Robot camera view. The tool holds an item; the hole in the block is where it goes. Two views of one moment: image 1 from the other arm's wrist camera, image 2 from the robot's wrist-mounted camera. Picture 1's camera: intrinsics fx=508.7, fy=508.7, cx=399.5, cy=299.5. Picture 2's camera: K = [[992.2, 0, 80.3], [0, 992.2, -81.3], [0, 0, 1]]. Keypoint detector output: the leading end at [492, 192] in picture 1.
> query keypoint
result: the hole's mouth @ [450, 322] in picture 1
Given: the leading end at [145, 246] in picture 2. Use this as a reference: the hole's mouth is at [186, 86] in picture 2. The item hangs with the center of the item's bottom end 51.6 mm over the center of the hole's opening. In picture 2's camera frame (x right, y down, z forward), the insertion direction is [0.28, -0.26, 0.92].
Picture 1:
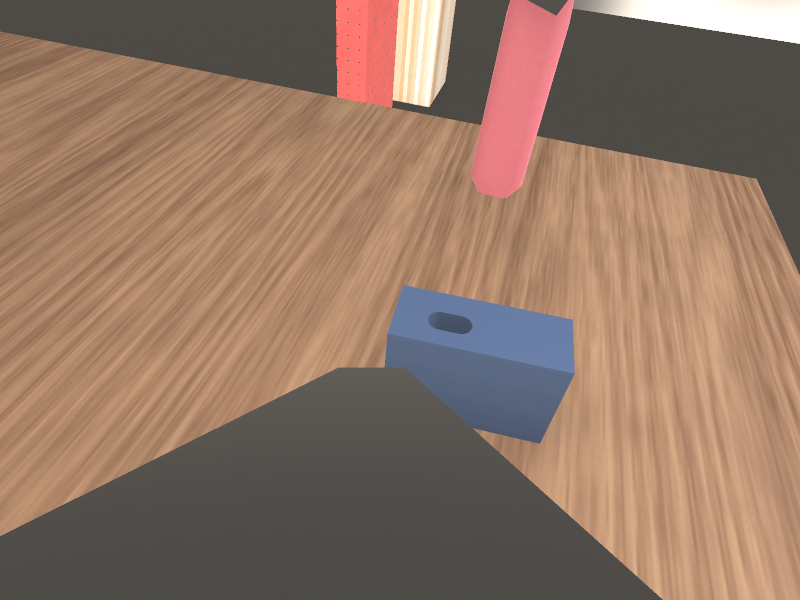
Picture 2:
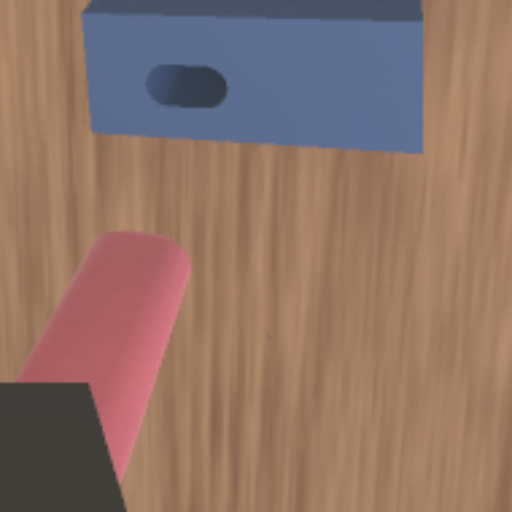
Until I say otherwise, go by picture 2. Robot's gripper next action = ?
Swing the item's rear end 7° to the far side, pivoting on its leading end. Twist it 5° counterclockwise, as seen from its rear end. Shift the item 4 mm left and 2 mm to the far side. Then push it straight in.
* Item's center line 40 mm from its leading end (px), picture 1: [535, 25]
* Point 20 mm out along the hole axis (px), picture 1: [459, 278]
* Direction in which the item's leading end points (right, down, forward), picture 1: [-0.13, 0.79, 0.60]
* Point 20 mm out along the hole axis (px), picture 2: [163, 136]
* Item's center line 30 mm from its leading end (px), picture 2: [88, 375]
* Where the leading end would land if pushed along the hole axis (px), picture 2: [208, 88]
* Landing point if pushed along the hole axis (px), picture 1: [462, 325]

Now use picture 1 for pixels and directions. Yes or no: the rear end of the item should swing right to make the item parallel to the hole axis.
No

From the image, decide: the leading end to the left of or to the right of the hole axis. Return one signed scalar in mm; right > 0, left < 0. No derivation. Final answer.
4

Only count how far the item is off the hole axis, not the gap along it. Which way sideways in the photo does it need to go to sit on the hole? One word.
left
